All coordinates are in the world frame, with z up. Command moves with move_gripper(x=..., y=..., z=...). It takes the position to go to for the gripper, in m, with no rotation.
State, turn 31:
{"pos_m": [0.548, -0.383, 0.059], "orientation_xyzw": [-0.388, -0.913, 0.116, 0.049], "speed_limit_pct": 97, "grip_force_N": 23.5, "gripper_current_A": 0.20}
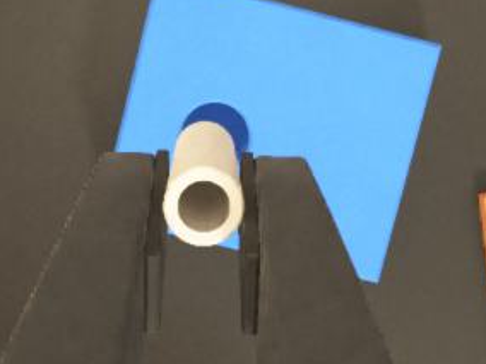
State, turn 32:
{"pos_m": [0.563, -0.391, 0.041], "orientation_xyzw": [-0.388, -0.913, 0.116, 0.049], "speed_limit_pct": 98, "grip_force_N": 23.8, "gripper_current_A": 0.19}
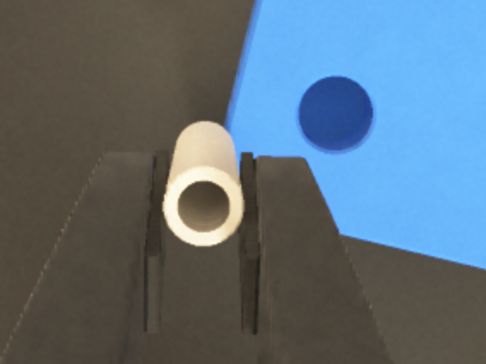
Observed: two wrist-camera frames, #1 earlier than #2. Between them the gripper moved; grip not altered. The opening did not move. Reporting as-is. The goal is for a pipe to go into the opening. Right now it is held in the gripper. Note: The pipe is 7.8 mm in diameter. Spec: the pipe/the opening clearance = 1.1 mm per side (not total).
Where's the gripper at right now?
[0.563, -0.391, 0.041]
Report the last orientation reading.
[-0.388, -0.913, 0.116, 0.049]
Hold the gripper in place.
move_gripper(x=0.563, y=-0.391, z=0.041)
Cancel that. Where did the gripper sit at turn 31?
[0.548, -0.383, 0.059]
